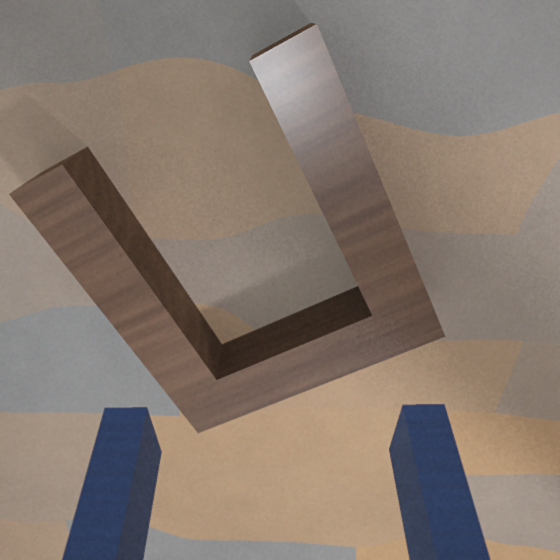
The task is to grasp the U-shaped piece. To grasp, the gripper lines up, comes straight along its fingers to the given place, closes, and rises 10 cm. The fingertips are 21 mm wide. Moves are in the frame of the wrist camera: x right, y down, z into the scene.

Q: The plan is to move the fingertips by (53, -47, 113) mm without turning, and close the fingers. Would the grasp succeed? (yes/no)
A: yes

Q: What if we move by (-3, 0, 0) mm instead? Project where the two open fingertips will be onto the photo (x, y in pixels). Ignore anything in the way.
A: (144, 429) and (384, 426)

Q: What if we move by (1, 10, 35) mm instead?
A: (186, 427) and (371, 425)

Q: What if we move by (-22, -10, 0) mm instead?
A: (63, 390) and (304, 388)

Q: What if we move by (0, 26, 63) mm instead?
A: (198, 449) and (355, 447)
